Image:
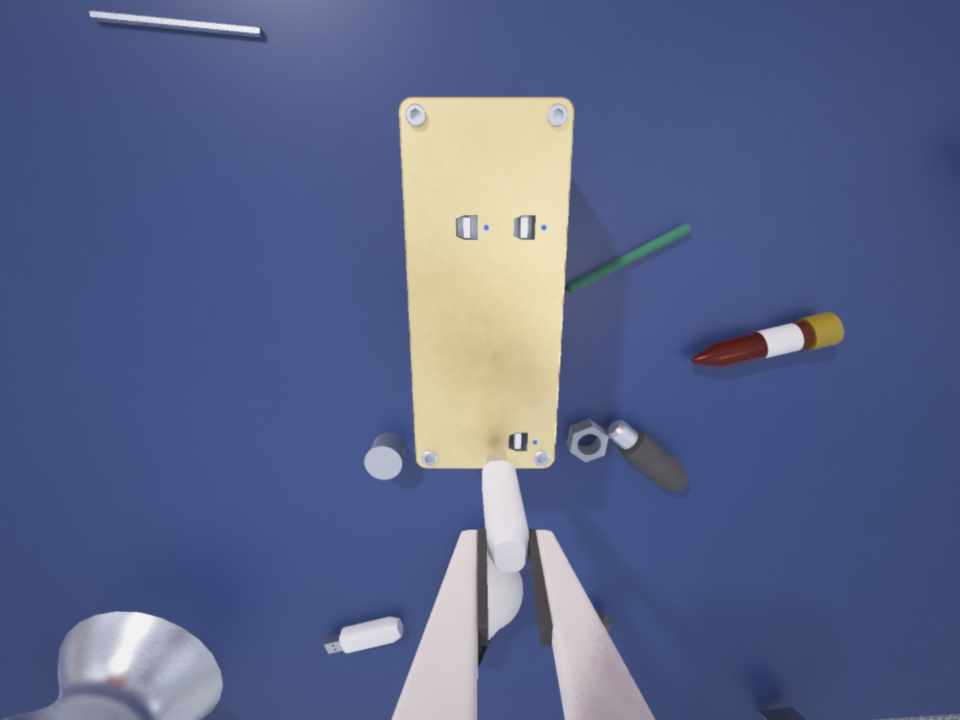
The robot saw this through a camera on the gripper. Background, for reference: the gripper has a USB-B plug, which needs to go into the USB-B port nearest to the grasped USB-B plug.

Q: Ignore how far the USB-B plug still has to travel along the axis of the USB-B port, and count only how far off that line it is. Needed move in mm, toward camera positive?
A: 3.0 mm

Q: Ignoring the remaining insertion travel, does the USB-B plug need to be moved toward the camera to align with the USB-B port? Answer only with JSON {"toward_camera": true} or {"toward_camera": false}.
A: {"toward_camera": true}

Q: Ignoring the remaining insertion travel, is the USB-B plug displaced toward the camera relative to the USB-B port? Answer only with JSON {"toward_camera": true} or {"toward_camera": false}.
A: {"toward_camera": false}

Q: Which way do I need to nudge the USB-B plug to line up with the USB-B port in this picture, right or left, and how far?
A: Right, 9.4 mm

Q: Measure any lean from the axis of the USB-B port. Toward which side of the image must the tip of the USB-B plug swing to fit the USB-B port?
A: Right

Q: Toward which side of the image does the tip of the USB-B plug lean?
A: Left

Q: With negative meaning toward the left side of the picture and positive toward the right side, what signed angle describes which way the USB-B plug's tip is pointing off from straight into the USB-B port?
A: -2°
